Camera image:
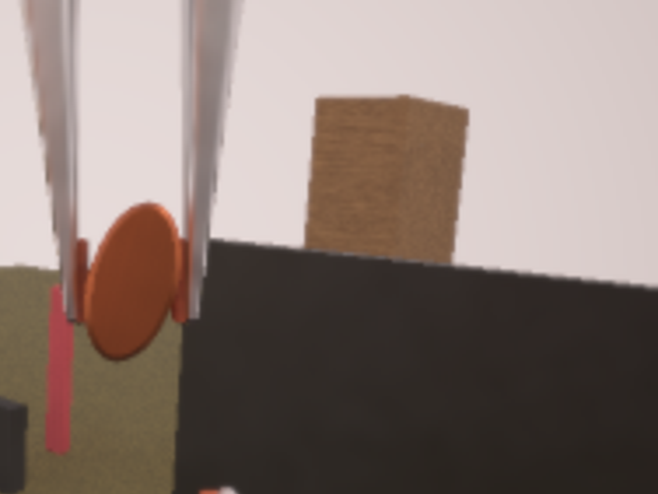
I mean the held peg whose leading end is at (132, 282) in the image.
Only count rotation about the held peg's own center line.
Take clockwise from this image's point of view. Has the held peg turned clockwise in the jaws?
Yes
